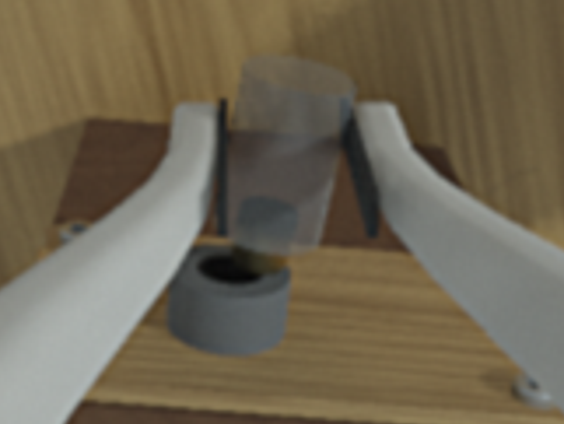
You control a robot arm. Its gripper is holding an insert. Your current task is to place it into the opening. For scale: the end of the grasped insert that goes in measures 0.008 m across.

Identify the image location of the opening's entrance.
(231, 269)

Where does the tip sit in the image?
(257, 262)

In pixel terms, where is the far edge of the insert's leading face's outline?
(258, 252)

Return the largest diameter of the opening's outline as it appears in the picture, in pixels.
63

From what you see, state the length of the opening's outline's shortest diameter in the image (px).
28

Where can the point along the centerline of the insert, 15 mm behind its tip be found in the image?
(280, 162)

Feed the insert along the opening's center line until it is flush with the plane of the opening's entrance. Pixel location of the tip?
(257, 266)

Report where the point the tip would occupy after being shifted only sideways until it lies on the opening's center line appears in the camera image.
(231, 265)

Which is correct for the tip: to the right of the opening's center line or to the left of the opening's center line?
right

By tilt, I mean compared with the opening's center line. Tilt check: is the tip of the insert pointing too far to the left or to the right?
left

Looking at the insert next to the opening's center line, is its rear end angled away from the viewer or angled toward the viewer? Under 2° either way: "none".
none

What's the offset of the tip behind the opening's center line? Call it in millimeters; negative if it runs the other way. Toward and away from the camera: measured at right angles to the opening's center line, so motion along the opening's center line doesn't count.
1.7

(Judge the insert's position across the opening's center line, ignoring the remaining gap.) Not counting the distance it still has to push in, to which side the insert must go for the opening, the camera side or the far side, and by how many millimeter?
To the camera side, 1.7 mm.
